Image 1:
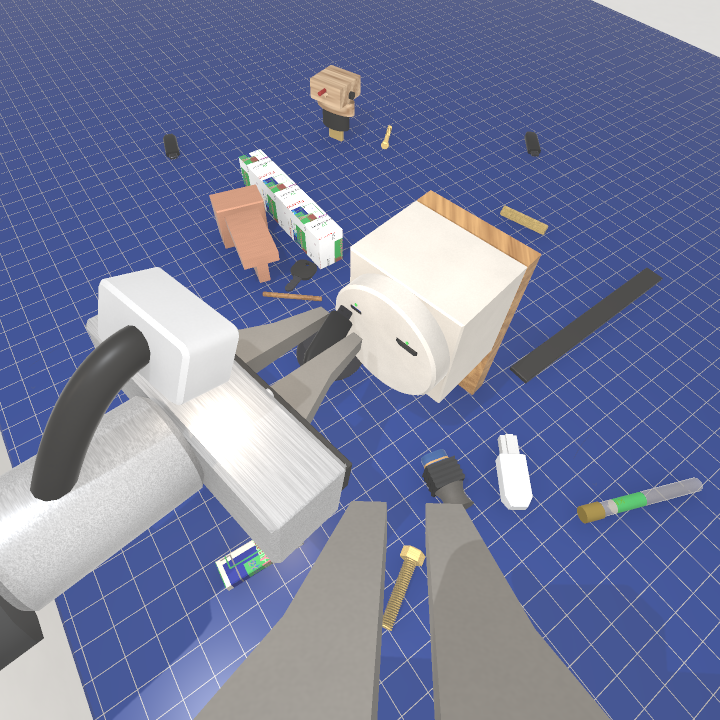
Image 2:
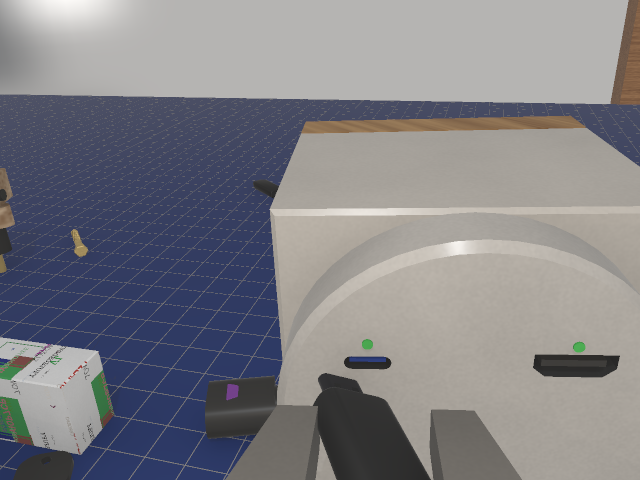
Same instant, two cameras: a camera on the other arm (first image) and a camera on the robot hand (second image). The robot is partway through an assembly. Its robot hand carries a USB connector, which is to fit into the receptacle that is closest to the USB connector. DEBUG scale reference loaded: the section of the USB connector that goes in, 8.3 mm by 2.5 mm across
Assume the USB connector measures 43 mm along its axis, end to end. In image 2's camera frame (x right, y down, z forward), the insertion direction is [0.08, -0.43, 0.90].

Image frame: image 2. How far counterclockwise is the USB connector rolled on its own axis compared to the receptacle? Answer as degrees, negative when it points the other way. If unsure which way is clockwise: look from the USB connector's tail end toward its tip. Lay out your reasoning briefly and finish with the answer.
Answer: Across its tip, its midline runs from (334, 386) to (340, 375)
Matched to the receptacle, that would run from (337, 386) to (337, 375)
So it's rolled about 29° clockwise
Answer: -29
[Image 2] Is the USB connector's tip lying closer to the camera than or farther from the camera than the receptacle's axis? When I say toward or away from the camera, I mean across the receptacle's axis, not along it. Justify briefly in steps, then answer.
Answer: Image 2: tip at (337, 381), receptacle at (367, 362)
Image 1: tip at (346, 309), receptacle at (356, 309)
Let g be the gap along the axis, d the offset away from image 2's camera, and s the offset to the right in image 2
s ≈ -5.3 mm
In image 2 it looks 3.4 mm out along the axis: 0.61 g + 0.79 d + 0.03 s = 3.4
In image 1 it looks 4.1 mm out along the axis: 0.88 g + 0.42 d - 0.21 s = 4.1
Solving: g = 2.0 mm, d = 3.0 mm
Answer: farther
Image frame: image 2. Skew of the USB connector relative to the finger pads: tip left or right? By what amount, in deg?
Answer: left, 20 deg
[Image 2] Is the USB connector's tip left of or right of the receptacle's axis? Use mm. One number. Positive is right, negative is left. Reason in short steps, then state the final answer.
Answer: Tip at (337, 381), receptacle at (367, 362)
Gap along the axis ≈ 1.9 mm
Pushed straight in, it lands at (338, 374)
Its miss has a component of 28.7 px left
Scale that way ≈ 5.45 px/mm
Offset = 28.7 / 5.45 = 5.3 mm
Answer: -5.3
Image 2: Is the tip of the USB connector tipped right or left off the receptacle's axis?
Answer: left
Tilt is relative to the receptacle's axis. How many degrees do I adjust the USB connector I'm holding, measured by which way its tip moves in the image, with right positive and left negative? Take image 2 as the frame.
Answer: 20°
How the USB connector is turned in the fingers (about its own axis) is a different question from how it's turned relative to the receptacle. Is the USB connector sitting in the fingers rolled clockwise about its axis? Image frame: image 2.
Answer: yes
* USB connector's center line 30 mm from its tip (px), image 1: (322, 349)
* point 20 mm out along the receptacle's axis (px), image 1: (330, 330)
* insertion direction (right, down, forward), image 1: [0.69, -0.59, 0.42]
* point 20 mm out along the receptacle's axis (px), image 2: (367, 445)
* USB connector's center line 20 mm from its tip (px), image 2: (376, 464)
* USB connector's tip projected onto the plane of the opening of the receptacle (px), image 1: (348, 307)
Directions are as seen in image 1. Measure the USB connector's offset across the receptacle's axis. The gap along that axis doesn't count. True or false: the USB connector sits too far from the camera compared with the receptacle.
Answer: True
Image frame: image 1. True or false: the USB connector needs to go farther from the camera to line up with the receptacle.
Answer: False
